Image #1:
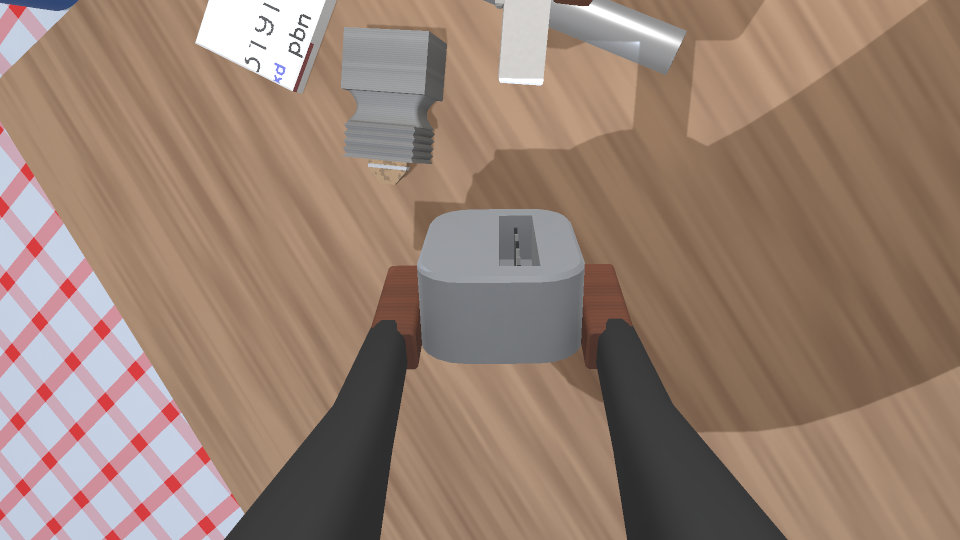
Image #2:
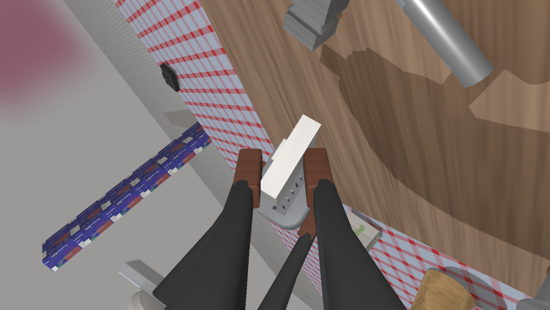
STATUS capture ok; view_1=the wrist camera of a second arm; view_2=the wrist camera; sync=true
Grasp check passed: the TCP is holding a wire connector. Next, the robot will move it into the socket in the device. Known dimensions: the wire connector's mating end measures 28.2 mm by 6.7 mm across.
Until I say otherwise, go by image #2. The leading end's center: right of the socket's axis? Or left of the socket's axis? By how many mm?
0.0 mm
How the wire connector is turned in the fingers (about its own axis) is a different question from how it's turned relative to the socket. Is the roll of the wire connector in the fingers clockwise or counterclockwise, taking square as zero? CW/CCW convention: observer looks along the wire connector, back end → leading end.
clockwise
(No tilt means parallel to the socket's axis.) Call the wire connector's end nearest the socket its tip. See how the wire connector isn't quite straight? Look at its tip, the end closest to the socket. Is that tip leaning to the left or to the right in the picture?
Left
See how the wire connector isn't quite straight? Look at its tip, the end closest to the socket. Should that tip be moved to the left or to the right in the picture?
Right
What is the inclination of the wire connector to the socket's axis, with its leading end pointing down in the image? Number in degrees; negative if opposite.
0
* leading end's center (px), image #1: [517, 79]
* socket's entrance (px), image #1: [517, 237]
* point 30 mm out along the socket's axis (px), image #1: [517, 73]
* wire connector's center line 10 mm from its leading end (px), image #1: [522, 17]
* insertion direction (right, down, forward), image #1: [0.02, 0.92, 0.38]
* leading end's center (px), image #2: [288, 172]
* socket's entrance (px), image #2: [293, 186]
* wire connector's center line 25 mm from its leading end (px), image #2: [289, 155]
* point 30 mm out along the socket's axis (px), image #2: [288, 171]
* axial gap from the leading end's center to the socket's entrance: 29.0 mm
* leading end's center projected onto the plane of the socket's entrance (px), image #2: [293, 186]
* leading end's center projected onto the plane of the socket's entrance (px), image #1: [517, 238]
